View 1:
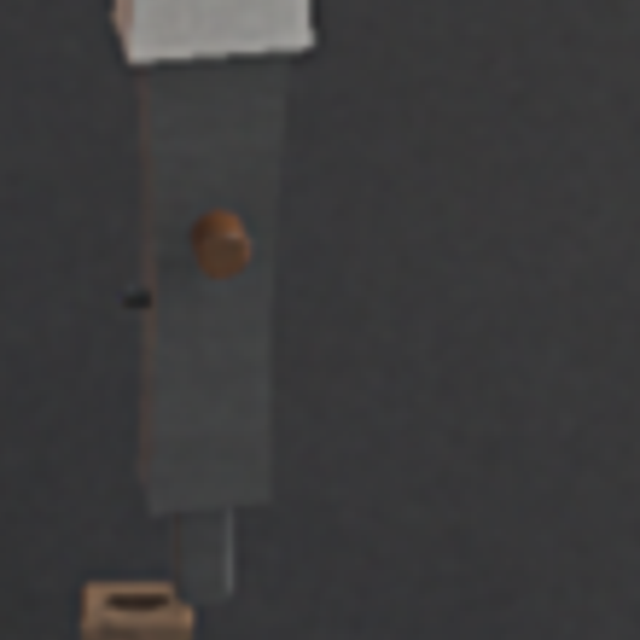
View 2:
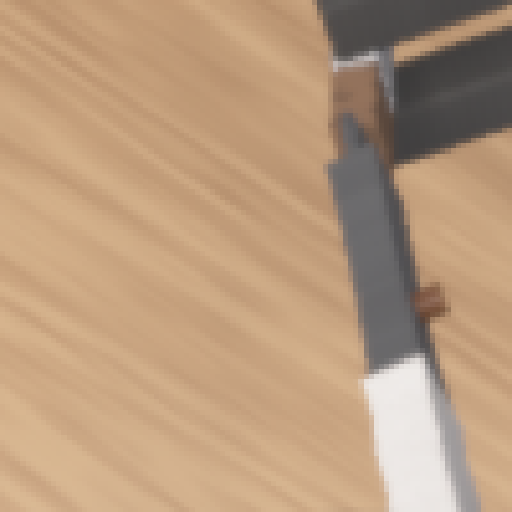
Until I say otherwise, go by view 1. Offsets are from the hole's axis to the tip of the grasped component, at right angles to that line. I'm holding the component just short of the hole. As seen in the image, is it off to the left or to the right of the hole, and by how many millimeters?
To the right, 4.2 mm

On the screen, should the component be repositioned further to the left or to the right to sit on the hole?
It should be repositioned further to the left.

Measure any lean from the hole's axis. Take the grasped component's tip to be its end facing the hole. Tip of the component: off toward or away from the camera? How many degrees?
Away, 9°

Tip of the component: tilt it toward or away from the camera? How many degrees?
Toward, 9°
